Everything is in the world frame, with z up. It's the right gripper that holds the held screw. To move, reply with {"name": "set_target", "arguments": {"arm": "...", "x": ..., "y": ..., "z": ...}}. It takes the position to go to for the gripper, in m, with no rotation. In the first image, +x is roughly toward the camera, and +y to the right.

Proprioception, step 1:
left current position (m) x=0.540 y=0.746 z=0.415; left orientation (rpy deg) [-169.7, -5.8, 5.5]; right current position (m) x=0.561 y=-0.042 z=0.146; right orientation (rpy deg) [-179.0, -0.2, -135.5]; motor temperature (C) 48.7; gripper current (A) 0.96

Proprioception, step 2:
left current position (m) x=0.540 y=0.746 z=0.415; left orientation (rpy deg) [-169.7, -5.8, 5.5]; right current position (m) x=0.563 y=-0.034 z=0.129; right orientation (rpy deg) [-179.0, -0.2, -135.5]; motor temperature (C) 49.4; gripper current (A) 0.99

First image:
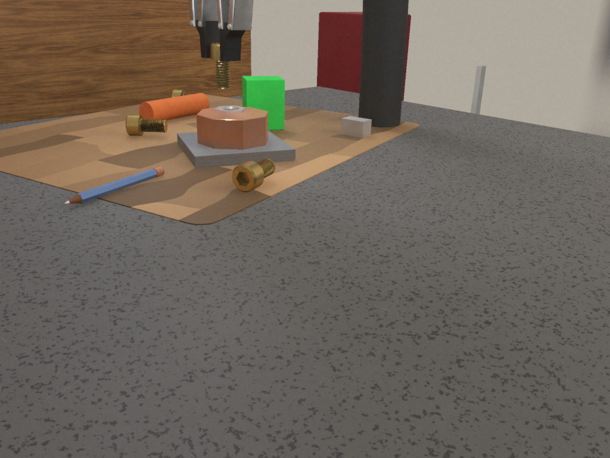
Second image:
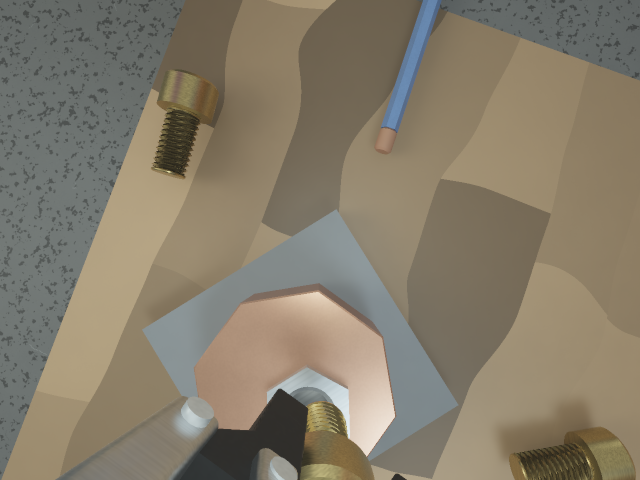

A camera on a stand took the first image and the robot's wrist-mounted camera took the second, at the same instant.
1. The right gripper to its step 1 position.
{"name": "set_target", "arguments": {"arm": "right", "x": 0.561, "y": -0.042, "z": 0.146}}
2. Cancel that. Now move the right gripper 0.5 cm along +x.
{"name": "set_target", "arguments": {"arm": "right", "x": 0.568, "y": -0.034, "z": 0.129}}
